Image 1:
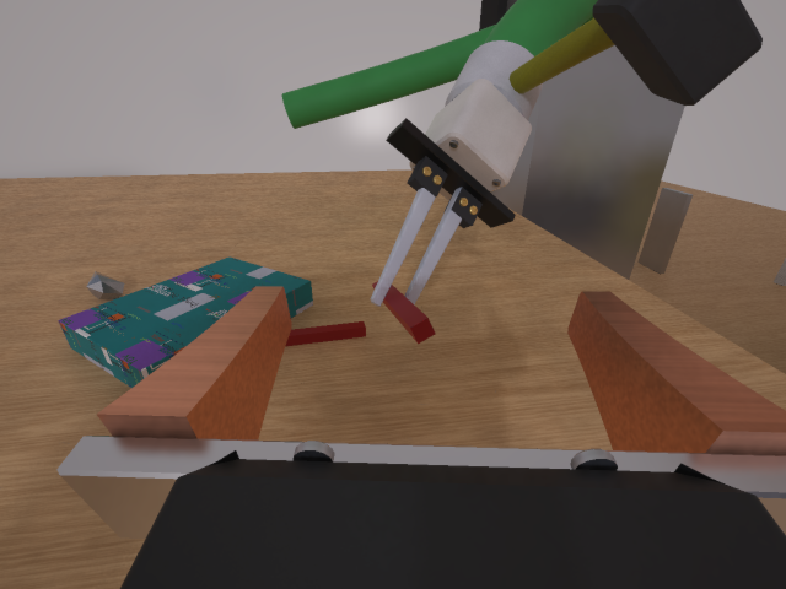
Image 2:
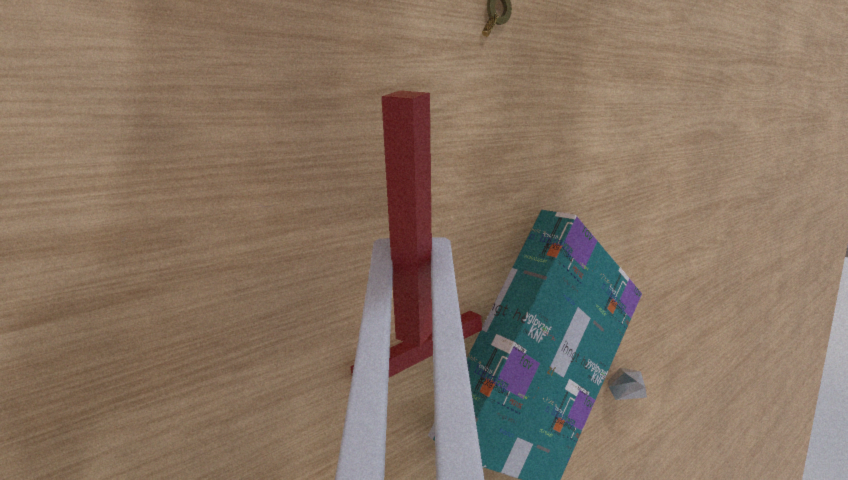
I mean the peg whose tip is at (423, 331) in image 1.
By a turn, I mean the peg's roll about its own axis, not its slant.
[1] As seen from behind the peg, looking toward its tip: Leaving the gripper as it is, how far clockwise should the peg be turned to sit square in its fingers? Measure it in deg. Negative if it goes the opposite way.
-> 28

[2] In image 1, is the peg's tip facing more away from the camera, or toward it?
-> Toward

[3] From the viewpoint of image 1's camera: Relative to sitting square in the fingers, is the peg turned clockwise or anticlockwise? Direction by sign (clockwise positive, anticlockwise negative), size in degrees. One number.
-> 28

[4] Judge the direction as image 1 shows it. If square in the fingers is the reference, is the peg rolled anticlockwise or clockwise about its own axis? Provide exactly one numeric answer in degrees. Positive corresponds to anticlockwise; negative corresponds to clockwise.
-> -28
